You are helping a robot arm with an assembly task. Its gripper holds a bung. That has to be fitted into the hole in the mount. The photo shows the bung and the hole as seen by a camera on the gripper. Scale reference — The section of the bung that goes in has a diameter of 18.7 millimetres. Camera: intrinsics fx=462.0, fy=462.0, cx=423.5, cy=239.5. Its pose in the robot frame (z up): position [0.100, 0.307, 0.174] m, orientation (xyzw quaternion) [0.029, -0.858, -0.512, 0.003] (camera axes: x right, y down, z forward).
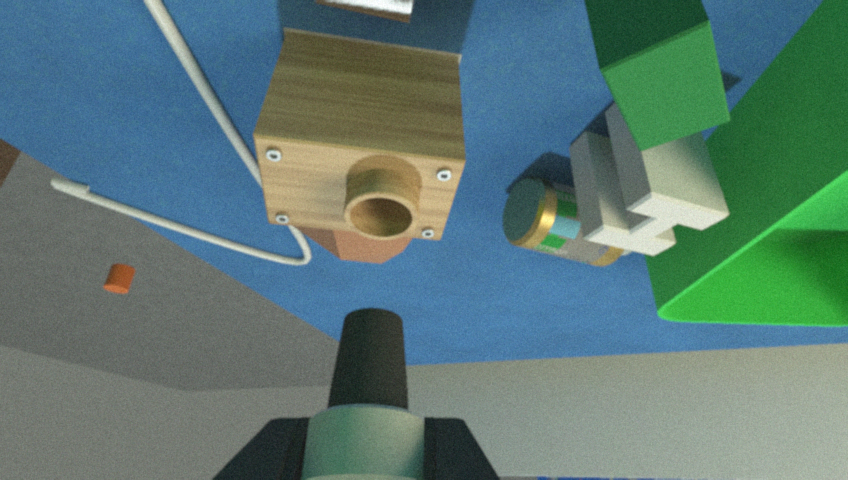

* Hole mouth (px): [381, 218]
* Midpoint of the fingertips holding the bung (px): [368, 425]
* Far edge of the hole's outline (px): [379, 236]
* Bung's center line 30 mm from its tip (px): [365, 443]
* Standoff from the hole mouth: 35.0 mm
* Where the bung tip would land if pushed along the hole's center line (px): [381, 218]
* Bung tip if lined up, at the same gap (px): [373, 321]

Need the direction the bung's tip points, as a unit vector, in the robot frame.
[0.03, 0.14, -0.99]

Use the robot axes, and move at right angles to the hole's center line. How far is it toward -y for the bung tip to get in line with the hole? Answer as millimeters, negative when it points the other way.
-0.1

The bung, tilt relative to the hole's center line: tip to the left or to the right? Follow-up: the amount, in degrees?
Left, 1°

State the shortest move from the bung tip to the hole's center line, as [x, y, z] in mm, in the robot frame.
[0.0, 0.1, 0.0]
